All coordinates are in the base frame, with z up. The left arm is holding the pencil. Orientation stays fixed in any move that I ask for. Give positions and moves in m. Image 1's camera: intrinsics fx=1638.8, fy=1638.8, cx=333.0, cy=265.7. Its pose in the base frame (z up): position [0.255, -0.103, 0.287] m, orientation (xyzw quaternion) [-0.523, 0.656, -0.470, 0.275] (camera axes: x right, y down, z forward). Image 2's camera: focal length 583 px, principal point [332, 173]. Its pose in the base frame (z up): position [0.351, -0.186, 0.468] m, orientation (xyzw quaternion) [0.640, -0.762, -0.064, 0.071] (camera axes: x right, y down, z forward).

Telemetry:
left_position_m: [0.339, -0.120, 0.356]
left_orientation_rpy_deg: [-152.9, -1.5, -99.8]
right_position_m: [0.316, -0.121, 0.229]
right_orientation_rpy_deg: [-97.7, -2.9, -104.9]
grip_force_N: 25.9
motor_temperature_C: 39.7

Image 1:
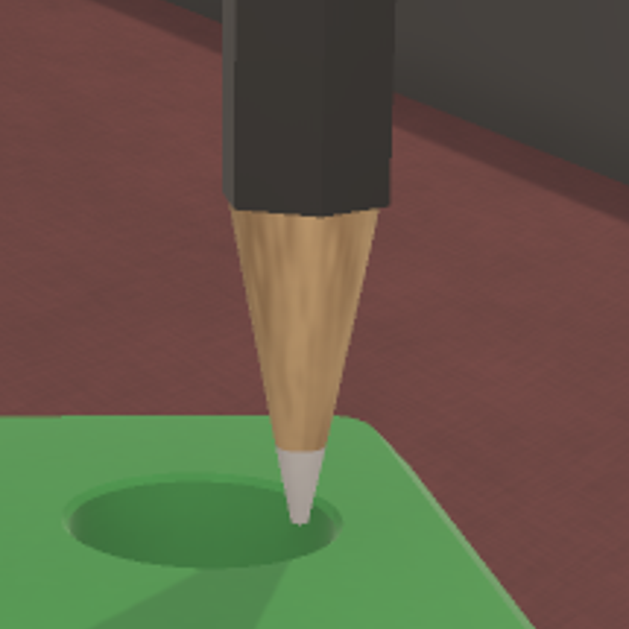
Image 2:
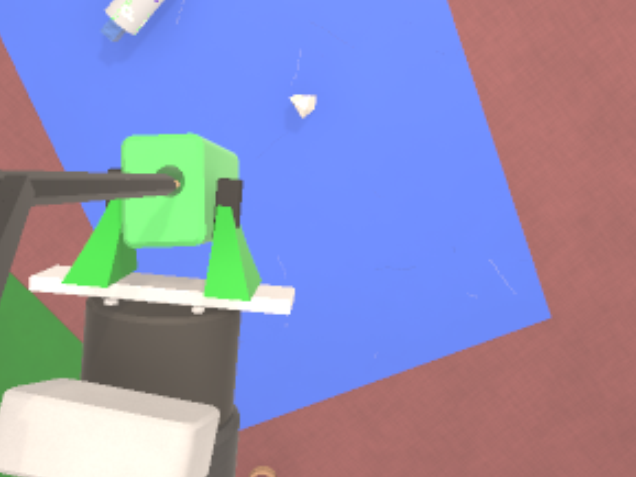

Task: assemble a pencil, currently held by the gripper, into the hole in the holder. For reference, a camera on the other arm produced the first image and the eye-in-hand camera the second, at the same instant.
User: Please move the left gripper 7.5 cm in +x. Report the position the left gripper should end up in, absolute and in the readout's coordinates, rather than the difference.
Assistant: [0.414, -0.120, 0.356]
